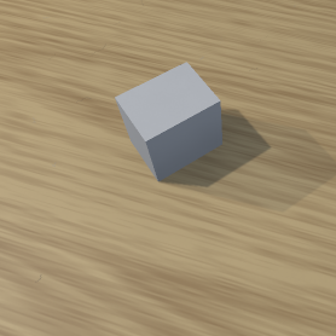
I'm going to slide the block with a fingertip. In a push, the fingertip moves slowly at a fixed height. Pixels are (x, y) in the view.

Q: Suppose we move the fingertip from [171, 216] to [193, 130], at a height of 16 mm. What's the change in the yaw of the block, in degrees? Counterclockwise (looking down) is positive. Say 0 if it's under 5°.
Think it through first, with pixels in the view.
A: In the view, it goes mostly up.
The center of mass is at [172, 122].
The push's line passes right of the center of mass.
Pushing up, right of the center of mass, turns it counterclockwise.
Answer: 31
